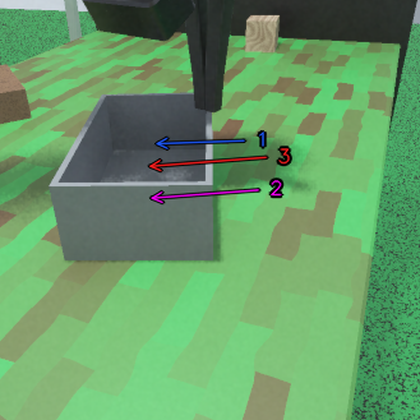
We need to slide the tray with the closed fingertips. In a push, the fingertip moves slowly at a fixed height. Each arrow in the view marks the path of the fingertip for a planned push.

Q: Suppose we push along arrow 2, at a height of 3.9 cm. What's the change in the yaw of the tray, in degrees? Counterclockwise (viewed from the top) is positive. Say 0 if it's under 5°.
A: -22
